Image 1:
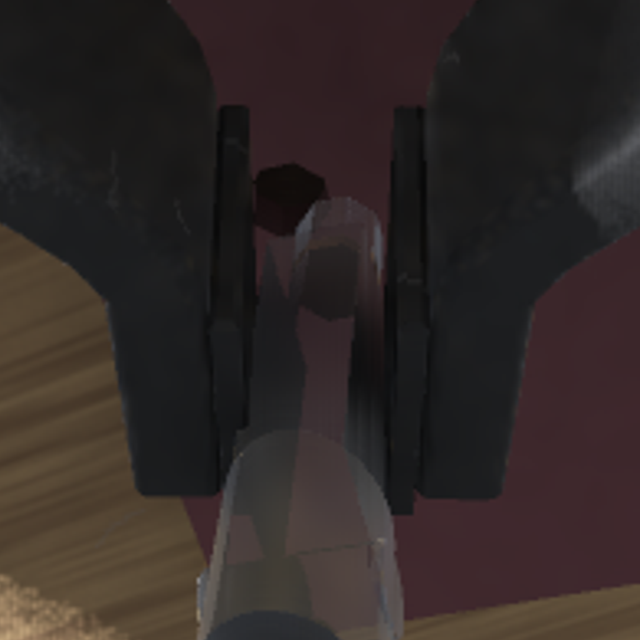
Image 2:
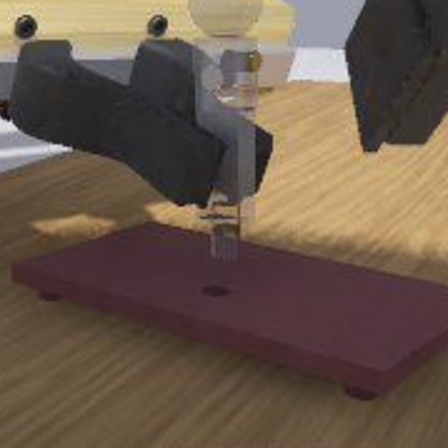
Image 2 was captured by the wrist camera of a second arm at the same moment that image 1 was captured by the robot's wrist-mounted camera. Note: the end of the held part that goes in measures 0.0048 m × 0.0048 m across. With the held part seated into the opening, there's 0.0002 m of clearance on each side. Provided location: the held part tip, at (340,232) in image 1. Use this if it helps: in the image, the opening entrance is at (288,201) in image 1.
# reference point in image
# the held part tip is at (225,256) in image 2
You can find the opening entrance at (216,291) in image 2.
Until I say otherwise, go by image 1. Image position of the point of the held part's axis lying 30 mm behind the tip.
(305,561)

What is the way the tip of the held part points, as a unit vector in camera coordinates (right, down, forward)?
[0.07, -0.66, 0.75]

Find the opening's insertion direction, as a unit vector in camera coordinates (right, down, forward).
[0.04, -0.68, 0.73]

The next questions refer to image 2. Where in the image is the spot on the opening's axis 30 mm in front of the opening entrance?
(223,128)

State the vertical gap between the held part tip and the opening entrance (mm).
6 mm

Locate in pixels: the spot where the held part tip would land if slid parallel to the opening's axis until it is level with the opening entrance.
(224,285)

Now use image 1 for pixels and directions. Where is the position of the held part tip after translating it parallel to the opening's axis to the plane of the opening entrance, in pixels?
(342,181)

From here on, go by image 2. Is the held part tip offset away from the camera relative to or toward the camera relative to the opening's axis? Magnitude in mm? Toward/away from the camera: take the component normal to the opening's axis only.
away, 3 mm

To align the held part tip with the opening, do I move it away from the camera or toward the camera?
toward

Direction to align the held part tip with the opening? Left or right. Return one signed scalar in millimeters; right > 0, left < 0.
-1

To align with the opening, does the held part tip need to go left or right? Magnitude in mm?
left, 1 mm

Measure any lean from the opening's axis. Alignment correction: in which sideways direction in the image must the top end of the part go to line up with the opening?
Right

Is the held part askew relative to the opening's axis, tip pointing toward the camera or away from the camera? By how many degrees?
0°

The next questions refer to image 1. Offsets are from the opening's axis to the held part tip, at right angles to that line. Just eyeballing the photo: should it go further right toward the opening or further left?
It should go further left.
